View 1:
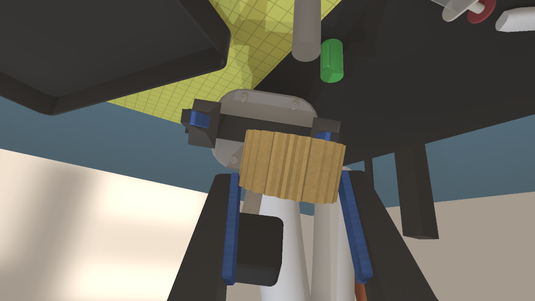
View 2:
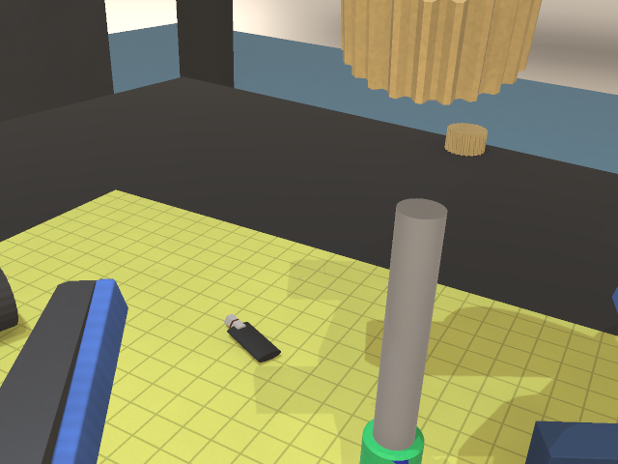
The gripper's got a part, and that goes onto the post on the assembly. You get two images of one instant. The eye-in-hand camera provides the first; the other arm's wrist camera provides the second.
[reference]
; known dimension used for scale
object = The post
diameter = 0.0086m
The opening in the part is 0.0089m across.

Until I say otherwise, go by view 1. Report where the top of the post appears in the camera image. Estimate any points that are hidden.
(306,51)
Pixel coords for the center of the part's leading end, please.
(295,138)
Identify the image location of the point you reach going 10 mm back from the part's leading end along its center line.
(289,174)
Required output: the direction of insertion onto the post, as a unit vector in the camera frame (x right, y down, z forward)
[0.08, -0.93, 0.36]
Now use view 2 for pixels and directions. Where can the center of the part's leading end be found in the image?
(433,47)
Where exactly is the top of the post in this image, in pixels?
(421,208)
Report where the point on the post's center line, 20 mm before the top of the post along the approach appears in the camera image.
(436,91)
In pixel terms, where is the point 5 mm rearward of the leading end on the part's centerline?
(436,16)
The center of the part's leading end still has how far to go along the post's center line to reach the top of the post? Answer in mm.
27.2 mm
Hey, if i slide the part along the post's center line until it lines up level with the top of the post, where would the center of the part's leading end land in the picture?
(413,216)
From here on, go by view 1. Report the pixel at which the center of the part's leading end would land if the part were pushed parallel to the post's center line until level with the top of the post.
(298,58)
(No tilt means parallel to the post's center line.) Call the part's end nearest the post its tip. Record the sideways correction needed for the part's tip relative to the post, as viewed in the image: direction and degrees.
Left, 7.5°
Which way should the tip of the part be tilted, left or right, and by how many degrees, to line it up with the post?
Left, 7.5 degrees
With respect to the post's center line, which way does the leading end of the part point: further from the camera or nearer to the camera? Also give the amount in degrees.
Nearer, 21.5°
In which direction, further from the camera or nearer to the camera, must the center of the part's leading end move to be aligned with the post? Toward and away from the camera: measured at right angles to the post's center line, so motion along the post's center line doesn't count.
Nearer
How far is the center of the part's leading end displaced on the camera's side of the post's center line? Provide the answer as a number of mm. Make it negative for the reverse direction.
-2.8
